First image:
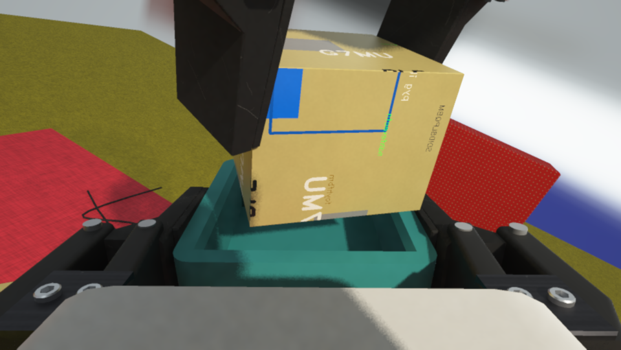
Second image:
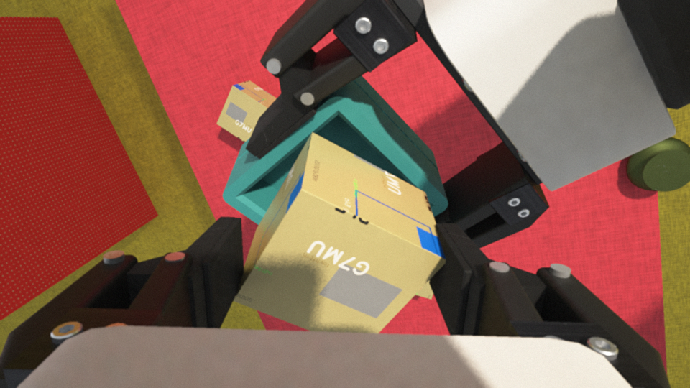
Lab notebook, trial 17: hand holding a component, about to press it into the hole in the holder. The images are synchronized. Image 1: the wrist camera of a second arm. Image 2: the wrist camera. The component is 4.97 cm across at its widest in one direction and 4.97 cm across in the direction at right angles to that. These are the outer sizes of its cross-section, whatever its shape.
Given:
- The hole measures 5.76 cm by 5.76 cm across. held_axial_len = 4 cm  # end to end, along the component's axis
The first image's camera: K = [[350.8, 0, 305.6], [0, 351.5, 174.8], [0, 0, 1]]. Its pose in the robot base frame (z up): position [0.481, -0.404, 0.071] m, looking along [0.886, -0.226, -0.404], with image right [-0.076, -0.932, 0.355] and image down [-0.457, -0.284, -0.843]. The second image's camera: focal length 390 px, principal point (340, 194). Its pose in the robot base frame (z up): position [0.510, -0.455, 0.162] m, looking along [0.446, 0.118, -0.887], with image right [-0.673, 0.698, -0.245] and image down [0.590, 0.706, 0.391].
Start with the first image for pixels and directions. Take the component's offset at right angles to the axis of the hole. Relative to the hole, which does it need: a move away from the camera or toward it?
away
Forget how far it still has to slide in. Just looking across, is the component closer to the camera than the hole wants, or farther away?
closer
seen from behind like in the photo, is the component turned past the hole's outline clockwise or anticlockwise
anticlockwise
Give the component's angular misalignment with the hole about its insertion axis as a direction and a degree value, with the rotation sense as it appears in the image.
anticlockwise 17 deg
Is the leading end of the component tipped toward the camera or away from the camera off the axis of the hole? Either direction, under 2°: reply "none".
away
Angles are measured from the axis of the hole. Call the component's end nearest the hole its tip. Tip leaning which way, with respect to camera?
Away from the camera.
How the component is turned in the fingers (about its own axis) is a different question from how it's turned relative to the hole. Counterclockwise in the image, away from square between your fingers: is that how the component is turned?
No
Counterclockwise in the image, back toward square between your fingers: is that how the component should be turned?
Yes
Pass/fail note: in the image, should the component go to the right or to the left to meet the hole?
To the left
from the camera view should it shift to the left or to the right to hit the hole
to the left
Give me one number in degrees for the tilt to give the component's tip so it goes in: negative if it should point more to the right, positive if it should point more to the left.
-6°
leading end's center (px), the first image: (313, 172)
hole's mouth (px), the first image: (305, 197)
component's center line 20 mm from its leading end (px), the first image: (321, 114)
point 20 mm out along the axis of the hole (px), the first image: (306, 144)
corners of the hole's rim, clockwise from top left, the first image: (238, 165), (372, 166), (407, 247), (202, 245)
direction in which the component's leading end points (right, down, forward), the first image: [-0.11, 0.86, 0.50]
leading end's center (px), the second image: (338, 211)
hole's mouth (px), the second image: (335, 201)
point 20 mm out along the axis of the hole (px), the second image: (333, 234)
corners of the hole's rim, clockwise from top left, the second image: (241, 197), (338, 117), (429, 204), (333, 262)
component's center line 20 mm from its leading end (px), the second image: (337, 242)
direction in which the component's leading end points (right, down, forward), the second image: [0.01, -0.52, 0.85]
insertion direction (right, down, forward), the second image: [0.02, -0.64, 0.77]
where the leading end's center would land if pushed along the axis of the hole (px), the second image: (338, 192)
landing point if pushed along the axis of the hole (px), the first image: (313, 204)
